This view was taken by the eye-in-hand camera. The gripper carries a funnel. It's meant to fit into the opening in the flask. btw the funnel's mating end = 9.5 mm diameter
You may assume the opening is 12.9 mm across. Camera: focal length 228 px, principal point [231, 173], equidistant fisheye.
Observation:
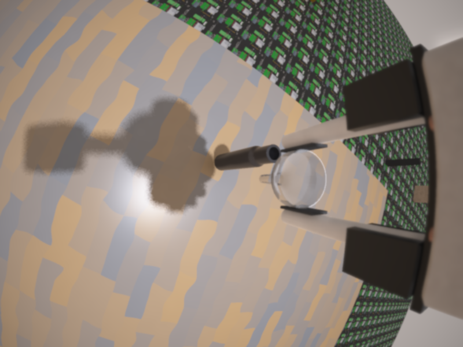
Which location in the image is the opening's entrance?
[274, 153]
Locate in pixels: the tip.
[263, 178]
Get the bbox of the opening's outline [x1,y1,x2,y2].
[268, 146, 279, 160]
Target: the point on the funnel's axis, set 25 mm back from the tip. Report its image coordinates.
[276, 179]
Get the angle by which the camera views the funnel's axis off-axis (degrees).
25
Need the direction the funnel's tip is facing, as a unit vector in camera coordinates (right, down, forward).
[-0.30, 0.02, 0.95]
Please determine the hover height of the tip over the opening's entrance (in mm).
6.7
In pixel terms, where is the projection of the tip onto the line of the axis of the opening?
[278, 152]
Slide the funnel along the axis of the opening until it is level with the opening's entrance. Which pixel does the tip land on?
[258, 179]
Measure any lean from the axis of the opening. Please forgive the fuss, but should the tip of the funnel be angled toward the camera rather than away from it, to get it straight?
Yes
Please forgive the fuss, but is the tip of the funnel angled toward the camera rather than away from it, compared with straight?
No
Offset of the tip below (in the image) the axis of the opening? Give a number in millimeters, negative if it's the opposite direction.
21.9
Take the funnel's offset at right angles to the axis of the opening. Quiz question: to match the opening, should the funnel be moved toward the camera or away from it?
Away from it
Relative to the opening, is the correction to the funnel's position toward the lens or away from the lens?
Away from the lens
